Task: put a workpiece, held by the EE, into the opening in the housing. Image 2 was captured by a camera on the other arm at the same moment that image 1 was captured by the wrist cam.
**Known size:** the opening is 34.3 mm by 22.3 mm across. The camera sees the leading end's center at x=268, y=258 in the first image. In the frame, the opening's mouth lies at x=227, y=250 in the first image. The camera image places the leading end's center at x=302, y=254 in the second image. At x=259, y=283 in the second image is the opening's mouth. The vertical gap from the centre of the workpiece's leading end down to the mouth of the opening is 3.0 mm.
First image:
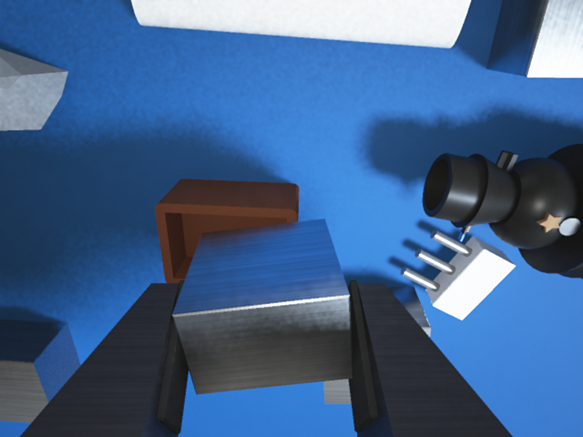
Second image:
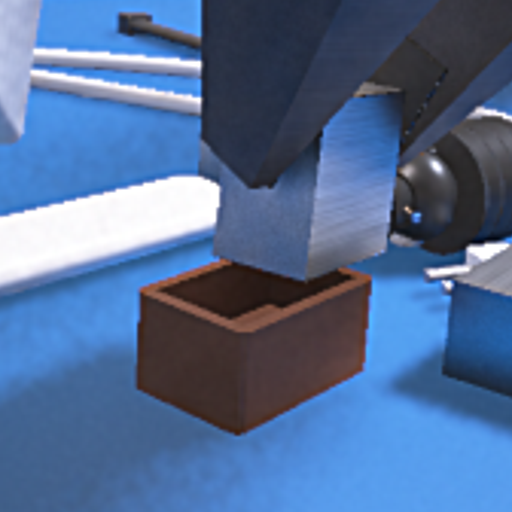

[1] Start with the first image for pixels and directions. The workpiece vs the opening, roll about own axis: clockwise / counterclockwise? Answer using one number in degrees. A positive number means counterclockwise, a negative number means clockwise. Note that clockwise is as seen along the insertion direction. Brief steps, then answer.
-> Across its leading end, its midline runs from x=210, y=265 to x=327, y=252
Matched to the opening, that would run from x=208, y=258 to x=327, y=259
So it's rolled about 8° counterclockwise
Answer: +8
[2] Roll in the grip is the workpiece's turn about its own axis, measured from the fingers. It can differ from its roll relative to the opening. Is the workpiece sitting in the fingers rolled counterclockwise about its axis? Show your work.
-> Across its leading end, its midline runs from x=210, y=265 to x=327, y=252
Square in the fingers, that would run from x=208, y=258 to x=327, y=259
So it's rolled about 8° counterclockwise
Answer: yes
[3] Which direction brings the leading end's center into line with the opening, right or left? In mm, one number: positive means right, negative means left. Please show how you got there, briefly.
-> Leading end at x=268, y=258, opening at x=227, y=250
Gap along the axis ≈ 3.0 mm
Pushed straight in, it lands at x=269, y=253
Its miss has a component of 41.5 px right
Scale that way ≈ 3.46 px/mm
Offset = 41.5 / 3.46 = 12.0 mm
Answer: -12.0
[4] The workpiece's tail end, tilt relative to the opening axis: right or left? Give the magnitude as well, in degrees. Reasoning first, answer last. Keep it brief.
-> Leading end at x=268, y=258
30 mm back along its center line: x=267, y=332
If it were straight, that would be at x=253, y=334
The difference has a component of 13.4 px right
At about 4.78 px/mm, that's 13.4 / 4.78 = 2.8 mm
Its tail end leans asin(2.8 / 30) = 5° that way, so its leading end points left
Answer: 5° right
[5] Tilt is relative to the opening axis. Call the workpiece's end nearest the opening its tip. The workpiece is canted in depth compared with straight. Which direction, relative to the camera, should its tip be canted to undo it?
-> Toward the camera
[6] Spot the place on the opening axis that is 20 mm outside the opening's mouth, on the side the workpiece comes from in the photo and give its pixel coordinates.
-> x=210, y=292
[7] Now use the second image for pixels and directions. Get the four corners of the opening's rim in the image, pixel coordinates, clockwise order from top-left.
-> x=155, y=290, x=273, y=247, x=357, y=277, x=243, y=325
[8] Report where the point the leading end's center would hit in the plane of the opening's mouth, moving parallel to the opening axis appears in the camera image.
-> x=301, y=268
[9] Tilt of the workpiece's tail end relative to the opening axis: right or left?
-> right
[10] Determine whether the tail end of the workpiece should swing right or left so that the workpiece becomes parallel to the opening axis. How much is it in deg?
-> 3° left
